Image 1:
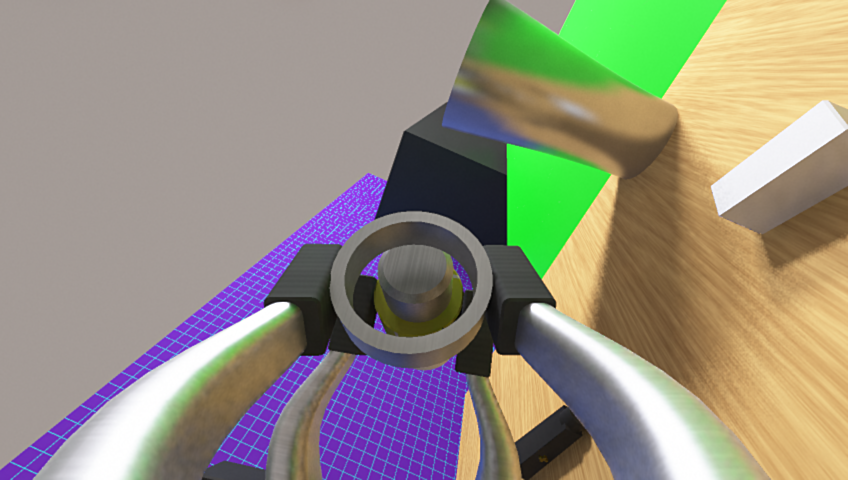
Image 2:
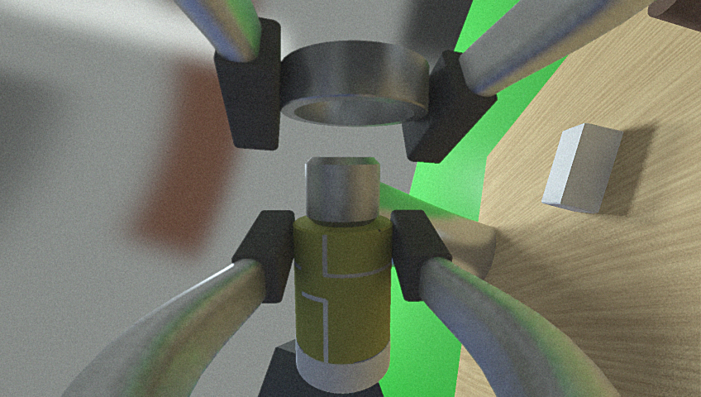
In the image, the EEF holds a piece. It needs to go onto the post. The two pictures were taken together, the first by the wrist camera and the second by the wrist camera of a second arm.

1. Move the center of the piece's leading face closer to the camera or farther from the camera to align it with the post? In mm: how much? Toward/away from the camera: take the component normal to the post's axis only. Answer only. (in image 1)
13 mm farther

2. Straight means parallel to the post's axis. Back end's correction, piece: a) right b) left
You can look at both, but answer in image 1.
b

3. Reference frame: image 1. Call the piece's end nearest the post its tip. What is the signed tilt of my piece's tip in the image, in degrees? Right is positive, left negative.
-1.9°

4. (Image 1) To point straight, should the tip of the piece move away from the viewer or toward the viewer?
away

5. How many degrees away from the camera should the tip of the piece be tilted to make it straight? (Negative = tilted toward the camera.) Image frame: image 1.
3.1°
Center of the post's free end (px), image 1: (414, 264)
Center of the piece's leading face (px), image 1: (413, 293)
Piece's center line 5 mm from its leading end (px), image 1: (412, 283)
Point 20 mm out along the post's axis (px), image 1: (409, 224)
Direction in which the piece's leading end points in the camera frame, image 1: [0.02, 0.59, 0.81]
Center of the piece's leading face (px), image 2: (353, 115)
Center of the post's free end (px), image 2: (342, 156)
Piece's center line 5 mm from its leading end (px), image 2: (354, 94)
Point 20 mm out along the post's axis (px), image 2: (342, 86)
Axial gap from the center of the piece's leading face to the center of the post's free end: 10 mm
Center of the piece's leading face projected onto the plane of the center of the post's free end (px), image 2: (353, 157)
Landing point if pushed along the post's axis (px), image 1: (415, 309)
